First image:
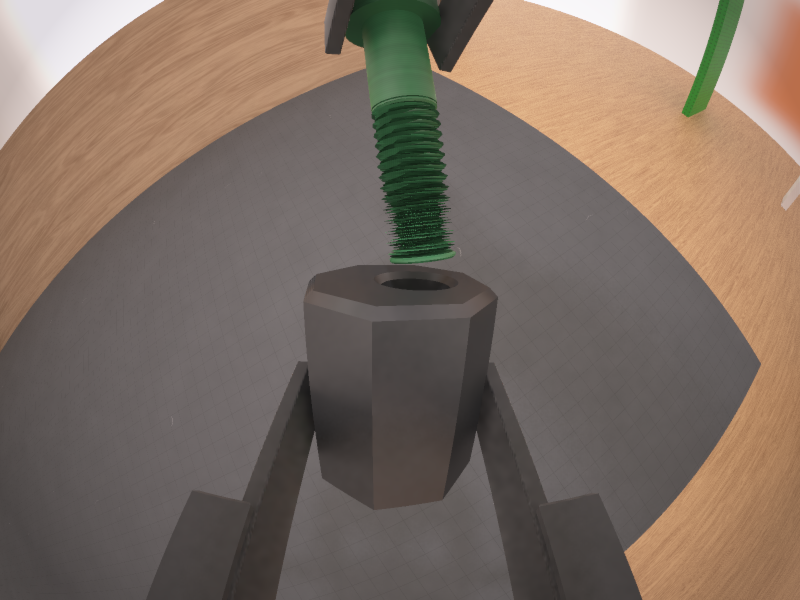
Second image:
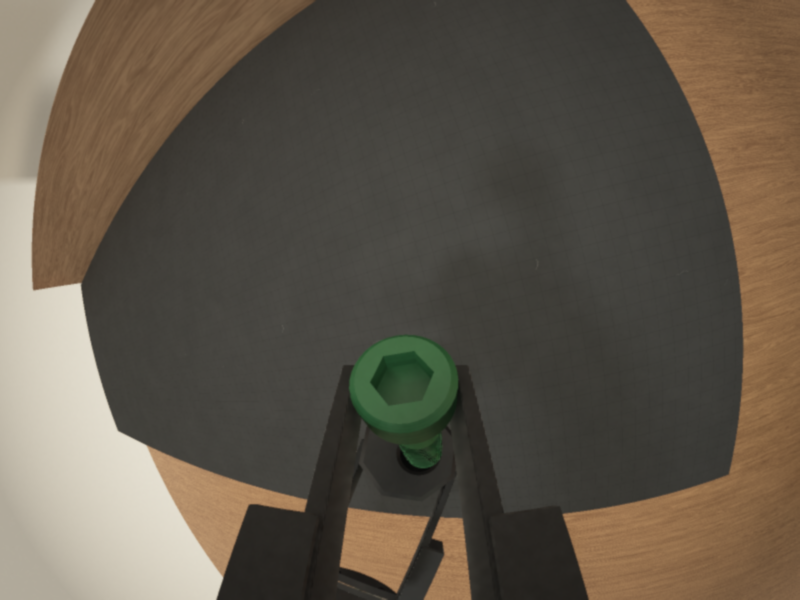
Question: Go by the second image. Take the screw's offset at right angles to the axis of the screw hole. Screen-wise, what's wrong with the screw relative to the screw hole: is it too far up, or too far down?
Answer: It's too far up on the screen.
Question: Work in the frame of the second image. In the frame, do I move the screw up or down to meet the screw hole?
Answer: down
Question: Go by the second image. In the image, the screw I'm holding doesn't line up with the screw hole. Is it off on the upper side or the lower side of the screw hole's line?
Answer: upper
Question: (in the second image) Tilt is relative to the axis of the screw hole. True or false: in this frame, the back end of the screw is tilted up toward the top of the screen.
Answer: True
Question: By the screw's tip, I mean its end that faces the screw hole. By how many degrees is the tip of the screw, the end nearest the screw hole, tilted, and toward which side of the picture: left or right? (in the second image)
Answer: 7° to the right
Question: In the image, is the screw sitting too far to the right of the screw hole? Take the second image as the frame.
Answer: Yes
